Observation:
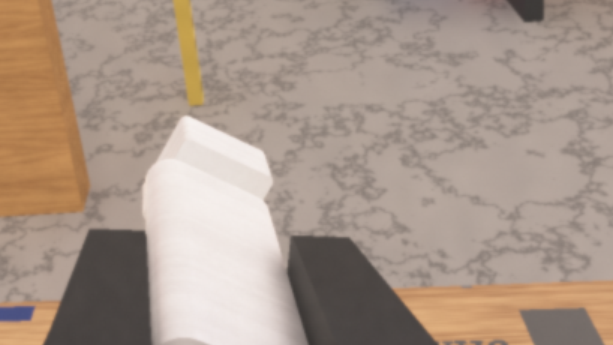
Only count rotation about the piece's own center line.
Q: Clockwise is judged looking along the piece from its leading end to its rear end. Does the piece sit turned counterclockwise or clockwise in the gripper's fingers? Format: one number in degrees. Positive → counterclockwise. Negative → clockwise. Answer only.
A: 24.8
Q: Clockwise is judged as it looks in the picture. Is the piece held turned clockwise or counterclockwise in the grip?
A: clockwise
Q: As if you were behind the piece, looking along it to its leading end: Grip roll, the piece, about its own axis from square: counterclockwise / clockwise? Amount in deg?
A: 24.8° clockwise
